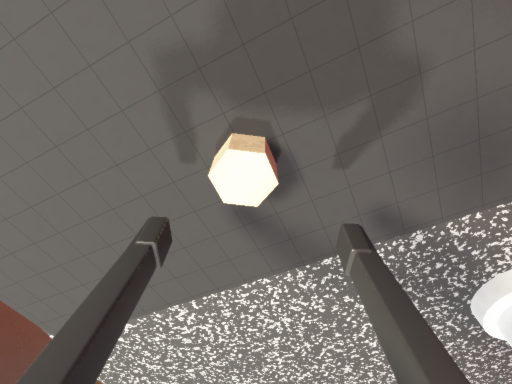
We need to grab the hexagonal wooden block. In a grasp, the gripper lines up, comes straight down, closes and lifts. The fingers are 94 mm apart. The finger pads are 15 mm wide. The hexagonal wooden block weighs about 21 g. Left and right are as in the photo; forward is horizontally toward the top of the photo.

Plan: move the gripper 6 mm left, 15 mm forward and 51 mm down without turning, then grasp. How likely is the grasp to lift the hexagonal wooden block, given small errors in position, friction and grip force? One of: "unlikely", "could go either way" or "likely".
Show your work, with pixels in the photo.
Open fingertips: [180, 165] and [315, 170]
Their height above the table: 7 mm
Way in: clear.
The fingers overlap it by 21 mm from their tips.
Width at the pads: 43 mm
Once gripped, the pads press on it head-on.
Weight: about 21 g
Center of mass: [244, 169], 3 mm horizontally from the middle of where it's gripped
The pads can hold that.
Answer: likely
